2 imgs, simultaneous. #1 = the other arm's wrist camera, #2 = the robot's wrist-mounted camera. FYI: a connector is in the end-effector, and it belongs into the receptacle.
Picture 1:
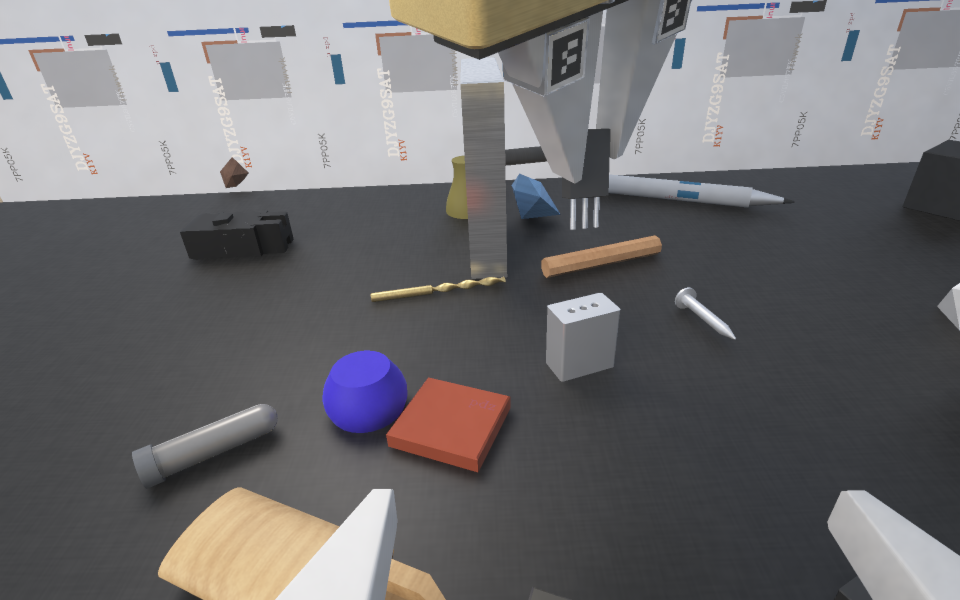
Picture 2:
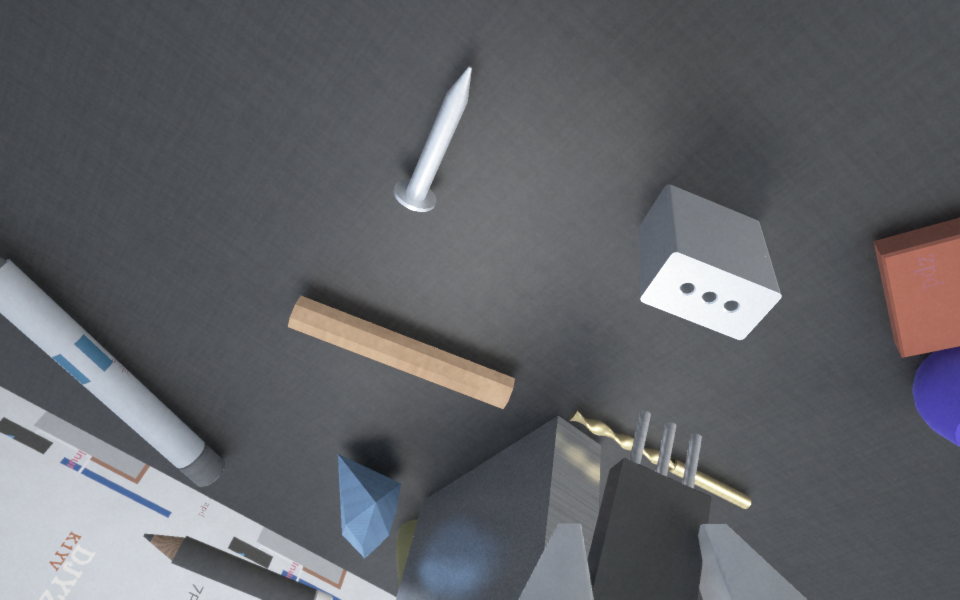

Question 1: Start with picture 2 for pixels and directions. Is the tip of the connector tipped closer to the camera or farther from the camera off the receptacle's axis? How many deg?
8.5° closer

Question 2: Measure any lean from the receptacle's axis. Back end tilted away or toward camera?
away

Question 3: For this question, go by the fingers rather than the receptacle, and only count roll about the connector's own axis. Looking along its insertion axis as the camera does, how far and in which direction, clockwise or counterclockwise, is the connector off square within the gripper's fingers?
It's 14.8° clockwise off square in the fingers.

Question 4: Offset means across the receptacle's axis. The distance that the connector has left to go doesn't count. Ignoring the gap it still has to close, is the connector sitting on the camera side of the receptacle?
No

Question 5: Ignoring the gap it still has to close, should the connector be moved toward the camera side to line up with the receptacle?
Yes

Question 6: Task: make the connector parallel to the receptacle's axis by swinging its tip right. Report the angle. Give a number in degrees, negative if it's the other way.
-13.0

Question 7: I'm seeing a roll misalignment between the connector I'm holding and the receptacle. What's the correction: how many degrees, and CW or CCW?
1.9° CW

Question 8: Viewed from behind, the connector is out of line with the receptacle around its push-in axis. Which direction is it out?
Counterclockwise

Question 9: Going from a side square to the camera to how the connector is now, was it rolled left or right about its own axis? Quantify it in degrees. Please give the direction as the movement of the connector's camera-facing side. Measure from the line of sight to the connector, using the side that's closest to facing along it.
22.0° right

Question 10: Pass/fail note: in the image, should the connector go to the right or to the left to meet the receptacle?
To the right

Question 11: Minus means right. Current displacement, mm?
9.8 mm

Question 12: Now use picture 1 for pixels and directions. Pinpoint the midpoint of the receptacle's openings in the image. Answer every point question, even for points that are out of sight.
(583, 307)

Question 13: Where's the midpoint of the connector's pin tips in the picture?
(584, 228)

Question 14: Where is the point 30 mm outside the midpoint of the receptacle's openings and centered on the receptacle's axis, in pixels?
(588, 236)

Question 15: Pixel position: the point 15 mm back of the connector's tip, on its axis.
(585, 187)

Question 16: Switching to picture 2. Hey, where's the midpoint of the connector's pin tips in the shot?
(670, 424)

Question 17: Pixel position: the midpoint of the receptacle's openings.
(709, 297)

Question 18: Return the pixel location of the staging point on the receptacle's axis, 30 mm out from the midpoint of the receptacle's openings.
(727, 407)

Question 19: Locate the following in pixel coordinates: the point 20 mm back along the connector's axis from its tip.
(650, 528)

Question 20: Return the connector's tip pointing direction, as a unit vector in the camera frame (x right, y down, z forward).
[0.34, -0.74, 0.58]

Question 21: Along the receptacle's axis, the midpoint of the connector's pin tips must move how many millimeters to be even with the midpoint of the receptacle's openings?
28.2 mm

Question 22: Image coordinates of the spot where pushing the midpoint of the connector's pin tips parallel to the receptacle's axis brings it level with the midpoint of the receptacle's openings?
(663, 323)

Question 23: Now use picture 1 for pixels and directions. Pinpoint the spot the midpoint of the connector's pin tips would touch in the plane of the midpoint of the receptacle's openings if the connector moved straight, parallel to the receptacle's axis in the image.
(580, 292)

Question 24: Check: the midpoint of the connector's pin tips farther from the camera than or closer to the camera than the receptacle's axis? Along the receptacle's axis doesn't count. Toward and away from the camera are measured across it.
Farther

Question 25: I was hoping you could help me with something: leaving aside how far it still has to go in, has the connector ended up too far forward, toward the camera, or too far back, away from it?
back

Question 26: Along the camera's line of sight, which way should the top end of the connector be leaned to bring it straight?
Toward the camera

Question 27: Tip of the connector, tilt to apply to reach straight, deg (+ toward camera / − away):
-15.3°
